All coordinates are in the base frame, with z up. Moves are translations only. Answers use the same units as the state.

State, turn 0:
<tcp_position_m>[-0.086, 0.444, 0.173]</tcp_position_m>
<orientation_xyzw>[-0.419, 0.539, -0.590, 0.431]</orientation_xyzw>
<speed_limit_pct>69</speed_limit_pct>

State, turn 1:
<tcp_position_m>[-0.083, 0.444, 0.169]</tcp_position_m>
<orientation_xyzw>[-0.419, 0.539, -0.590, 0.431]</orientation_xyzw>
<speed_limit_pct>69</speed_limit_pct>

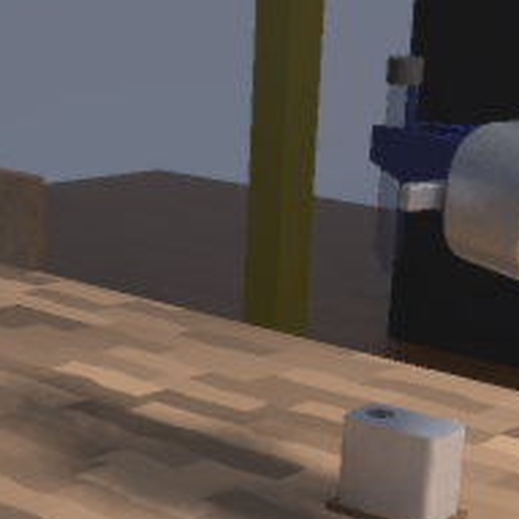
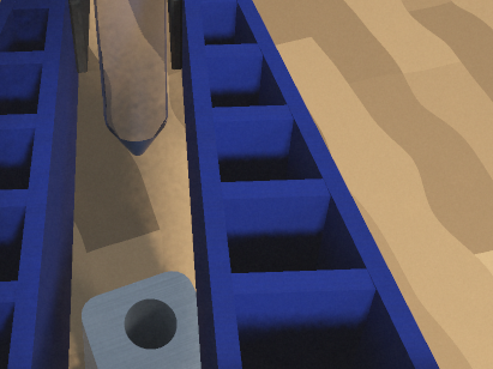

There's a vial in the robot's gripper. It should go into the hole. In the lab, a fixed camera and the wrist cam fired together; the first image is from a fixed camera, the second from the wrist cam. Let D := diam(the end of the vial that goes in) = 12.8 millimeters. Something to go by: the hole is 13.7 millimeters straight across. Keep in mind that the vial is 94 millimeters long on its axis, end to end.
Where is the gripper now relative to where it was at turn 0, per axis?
[0.003, 0.000, -0.004]

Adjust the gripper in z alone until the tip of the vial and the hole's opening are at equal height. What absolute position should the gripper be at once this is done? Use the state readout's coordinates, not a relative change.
[-0.083, 0.444, 0.101]
